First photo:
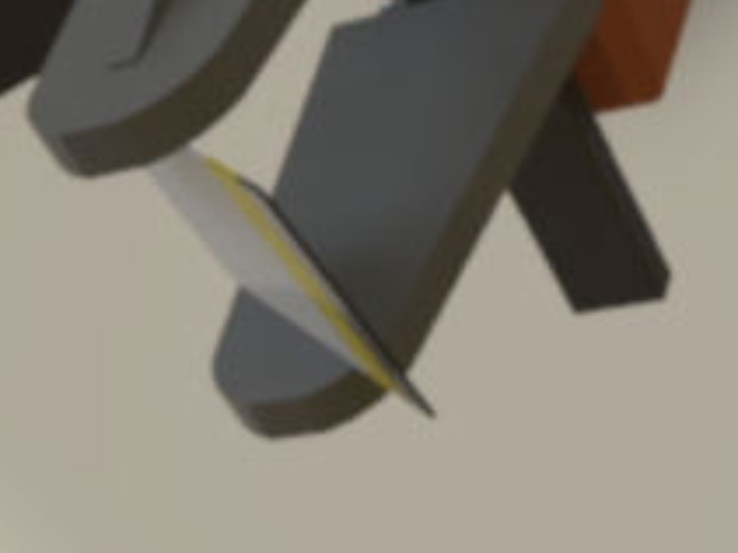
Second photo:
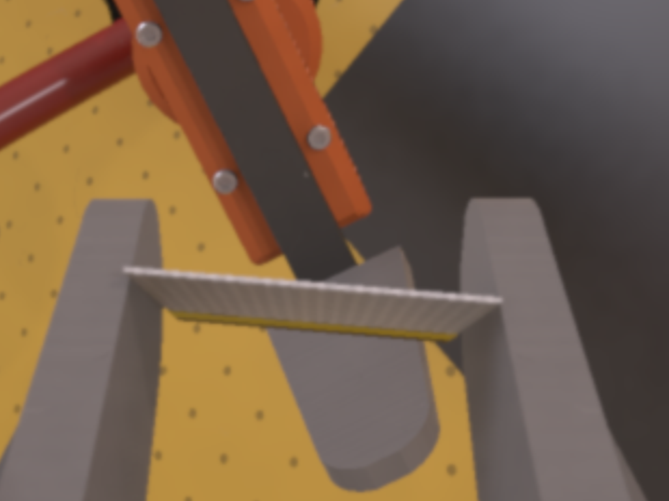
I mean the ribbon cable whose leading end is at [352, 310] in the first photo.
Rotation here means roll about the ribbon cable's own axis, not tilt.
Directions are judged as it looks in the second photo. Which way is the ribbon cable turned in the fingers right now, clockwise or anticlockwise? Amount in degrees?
clockwise, 5°
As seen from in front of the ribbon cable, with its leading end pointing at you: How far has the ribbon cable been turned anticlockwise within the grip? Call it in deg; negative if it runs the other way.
5
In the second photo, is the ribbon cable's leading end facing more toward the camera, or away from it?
away
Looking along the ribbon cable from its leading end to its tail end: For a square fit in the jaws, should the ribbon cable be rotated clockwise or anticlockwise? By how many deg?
clockwise, 5°
